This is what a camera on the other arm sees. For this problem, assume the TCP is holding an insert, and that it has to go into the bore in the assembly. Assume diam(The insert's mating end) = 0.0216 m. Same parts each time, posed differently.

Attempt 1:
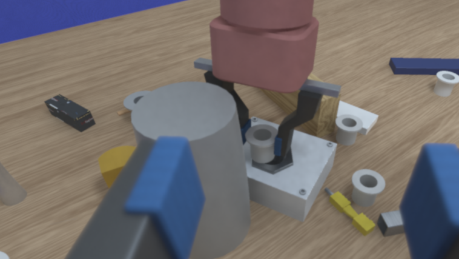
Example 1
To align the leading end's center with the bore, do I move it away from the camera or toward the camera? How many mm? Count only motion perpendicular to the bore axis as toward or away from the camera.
1.0 mm away

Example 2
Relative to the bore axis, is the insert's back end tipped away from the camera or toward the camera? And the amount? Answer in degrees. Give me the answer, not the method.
1 degree away

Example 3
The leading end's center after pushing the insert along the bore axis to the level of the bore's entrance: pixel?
(262, 155)

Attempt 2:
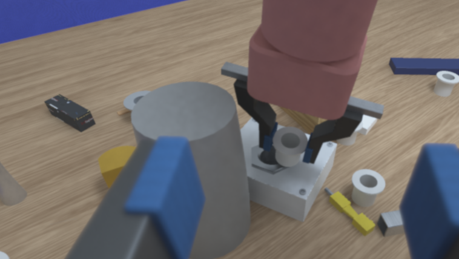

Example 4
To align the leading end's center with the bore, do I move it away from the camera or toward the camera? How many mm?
7.0 mm away

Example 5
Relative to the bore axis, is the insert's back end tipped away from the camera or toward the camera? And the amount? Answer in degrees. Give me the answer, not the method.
12 degrees toward

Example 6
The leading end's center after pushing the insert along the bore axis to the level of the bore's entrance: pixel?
(287, 160)

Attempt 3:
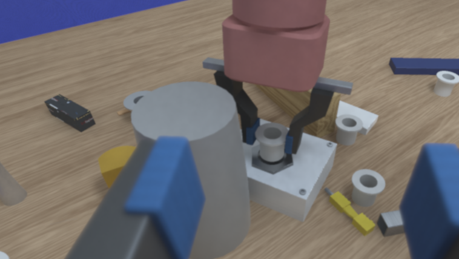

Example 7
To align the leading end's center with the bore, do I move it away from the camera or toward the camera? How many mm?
0.0 mm

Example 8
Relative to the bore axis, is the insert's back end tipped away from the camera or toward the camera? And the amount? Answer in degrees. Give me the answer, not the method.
0 degrees

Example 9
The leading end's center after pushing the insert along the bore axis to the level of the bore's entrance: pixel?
(271, 154)
